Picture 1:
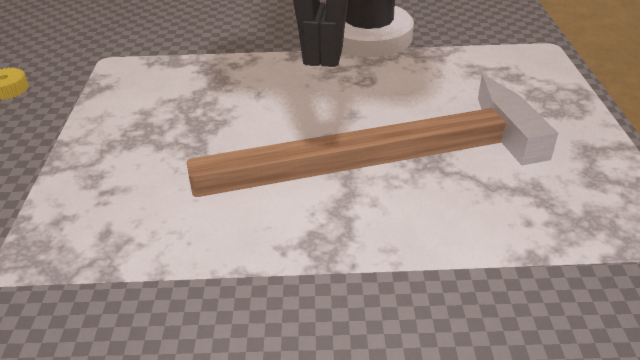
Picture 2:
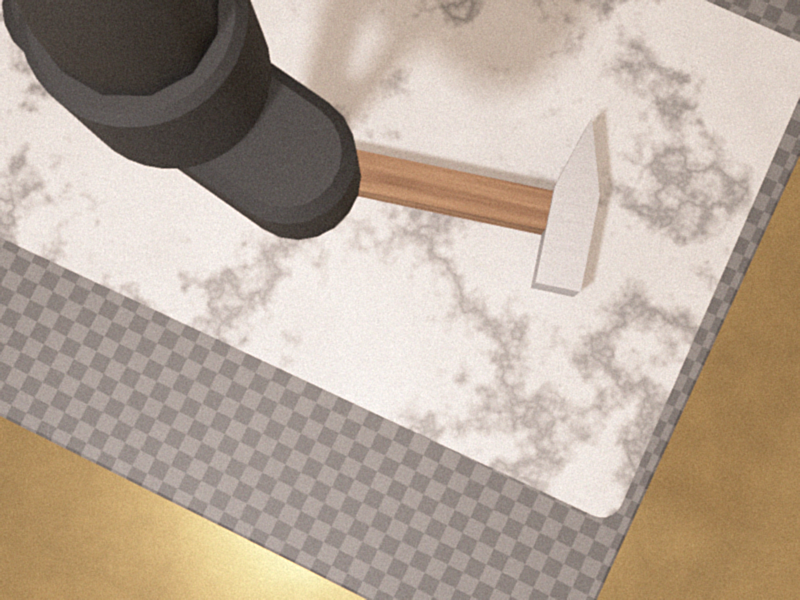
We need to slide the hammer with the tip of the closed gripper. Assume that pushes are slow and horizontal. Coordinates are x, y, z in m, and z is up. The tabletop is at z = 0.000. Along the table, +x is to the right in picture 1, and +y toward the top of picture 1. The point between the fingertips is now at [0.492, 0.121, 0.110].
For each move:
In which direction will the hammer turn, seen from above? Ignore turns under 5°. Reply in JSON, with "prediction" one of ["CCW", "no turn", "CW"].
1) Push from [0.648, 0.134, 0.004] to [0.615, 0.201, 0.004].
{"prediction": "no turn"}
